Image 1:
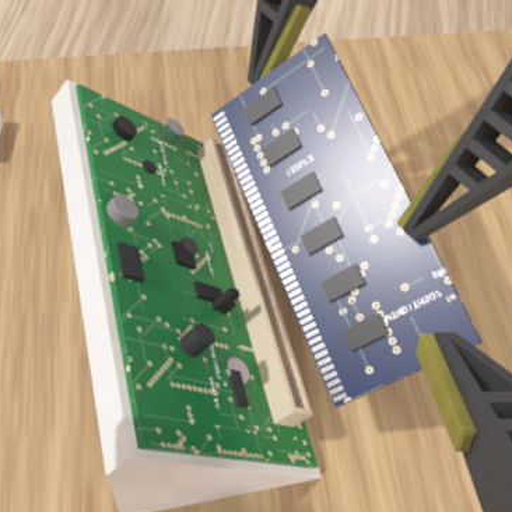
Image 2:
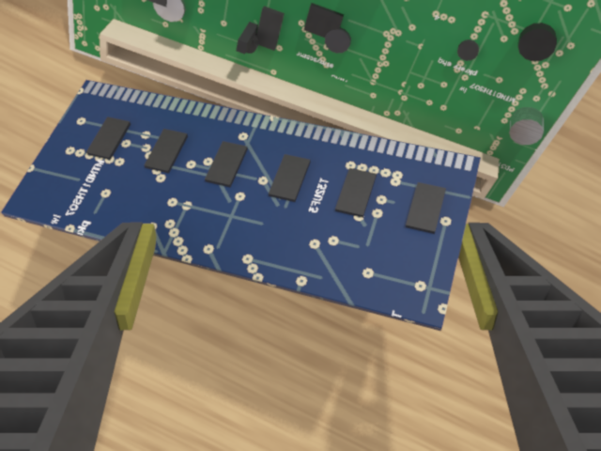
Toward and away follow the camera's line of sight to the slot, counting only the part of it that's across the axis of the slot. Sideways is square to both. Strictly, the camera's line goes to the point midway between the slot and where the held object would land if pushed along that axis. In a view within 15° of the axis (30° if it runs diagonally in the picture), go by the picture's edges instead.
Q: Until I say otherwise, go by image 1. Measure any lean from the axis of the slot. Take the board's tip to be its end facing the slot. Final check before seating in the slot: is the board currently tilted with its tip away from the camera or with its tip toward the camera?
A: It is tilted with its tip 10° toward the camera.

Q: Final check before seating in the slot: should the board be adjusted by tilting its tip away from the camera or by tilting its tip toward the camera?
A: It should be adjusted by tilting its tip 10° away from the camera.

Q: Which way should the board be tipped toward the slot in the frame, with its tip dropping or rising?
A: dropping

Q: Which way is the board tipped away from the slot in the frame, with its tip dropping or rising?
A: rising

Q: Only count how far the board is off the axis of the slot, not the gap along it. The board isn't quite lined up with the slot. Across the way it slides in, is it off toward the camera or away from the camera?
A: toward

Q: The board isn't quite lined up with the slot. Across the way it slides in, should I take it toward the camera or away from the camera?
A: away

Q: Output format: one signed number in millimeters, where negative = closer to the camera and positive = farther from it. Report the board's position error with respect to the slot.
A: -7
